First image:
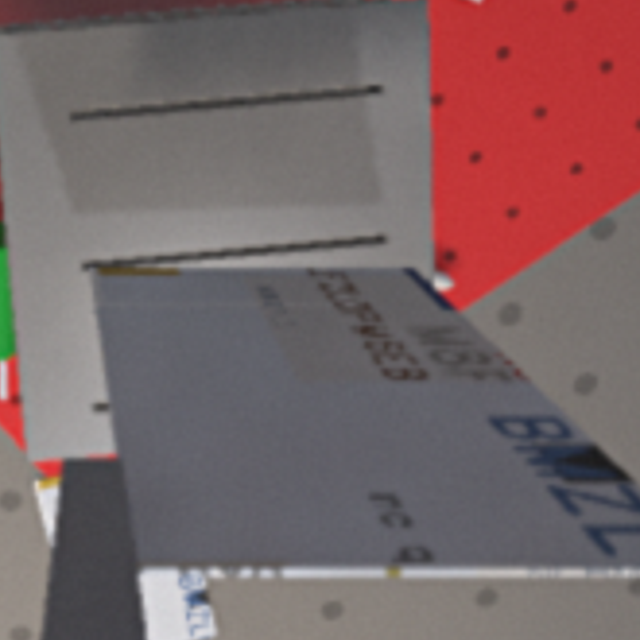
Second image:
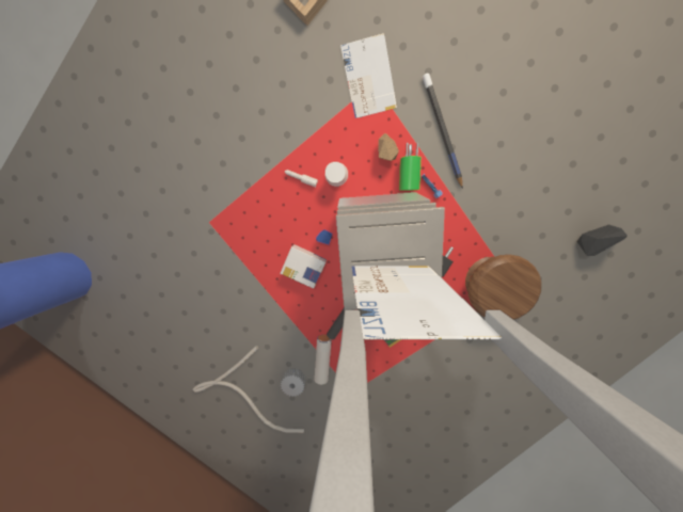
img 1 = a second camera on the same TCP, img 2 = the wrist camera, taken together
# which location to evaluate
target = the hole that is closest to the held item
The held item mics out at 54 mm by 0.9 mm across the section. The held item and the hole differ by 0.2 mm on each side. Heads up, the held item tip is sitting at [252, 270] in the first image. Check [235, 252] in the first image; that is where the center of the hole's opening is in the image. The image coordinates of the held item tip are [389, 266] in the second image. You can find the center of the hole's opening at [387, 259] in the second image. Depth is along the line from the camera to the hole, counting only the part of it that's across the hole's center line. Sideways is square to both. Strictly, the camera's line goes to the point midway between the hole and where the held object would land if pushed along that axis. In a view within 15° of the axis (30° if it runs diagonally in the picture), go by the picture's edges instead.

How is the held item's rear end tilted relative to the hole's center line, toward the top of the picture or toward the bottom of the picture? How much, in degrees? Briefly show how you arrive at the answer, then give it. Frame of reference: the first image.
Tip at [252, 270]
50 mm back along its center line: [328, 401]
If it were straight, that would be at [343, 372]
The difference has a component of 29.0 px toward the bottom of the picture
At about 7.79 px/mm, that's 29.0 / 7.79 = 3.7 mm
Its rear end leans asin(3.7 / 50) = 4° that way, so its tip points toward the top of the picture
Answer: Down, 4°

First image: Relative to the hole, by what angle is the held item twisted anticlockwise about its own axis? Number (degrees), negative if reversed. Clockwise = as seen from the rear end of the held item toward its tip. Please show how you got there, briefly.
Across its tip, its midline runs from [98, 270] to [405, 270]
Matched to the hole, that would run from [98, 281] to [406, 258]
So it's rolled about 5° clockwise
Answer: -5

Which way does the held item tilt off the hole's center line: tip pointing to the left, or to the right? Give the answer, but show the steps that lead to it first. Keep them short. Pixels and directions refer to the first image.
Tip at [252, 270]
50 mm back along its center line: [328, 401]
If it were straight, that would be at [343, 372]
The difference has a component of 13.7 px to the left
At about 8.09 px/mm, that's 13.7 / 8.09 = 1.7 mm
Its rear end leans asin(1.7 / 50) = 2° that way, so its tip points to the right
Answer: Right
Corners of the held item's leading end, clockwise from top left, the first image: [98, 267], [406, 267], [405, 272], [98, 272]
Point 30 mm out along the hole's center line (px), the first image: [277, 298]
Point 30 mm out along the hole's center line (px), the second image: [394, 277]
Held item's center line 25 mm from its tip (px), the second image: [397, 279]
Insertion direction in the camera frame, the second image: [0.03, -0.32, 0.95]
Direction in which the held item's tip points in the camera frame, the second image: [0.00, -0.25, 0.97]
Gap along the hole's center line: 12.5 mm
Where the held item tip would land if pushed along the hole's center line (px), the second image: [387, 259]
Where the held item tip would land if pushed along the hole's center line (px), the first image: [236, 252]

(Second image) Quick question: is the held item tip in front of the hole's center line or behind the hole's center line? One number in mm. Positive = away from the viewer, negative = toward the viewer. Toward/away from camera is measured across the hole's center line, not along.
-0.1
